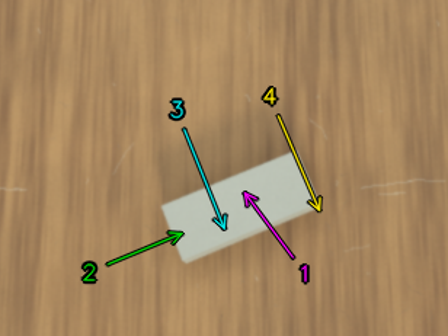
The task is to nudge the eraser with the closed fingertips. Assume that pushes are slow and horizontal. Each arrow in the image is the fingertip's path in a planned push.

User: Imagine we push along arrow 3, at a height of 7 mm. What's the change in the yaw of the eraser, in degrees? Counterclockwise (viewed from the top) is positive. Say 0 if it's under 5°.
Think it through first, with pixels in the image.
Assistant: The push goes from [184, 129] to [224, 228].
In the image, it goes mostly down.
The center of mass is at [241, 206].
The push's line passes left of the center of mass.
Pushing down, left of the center of mass, turns it counterclockwise.
Answer: 38
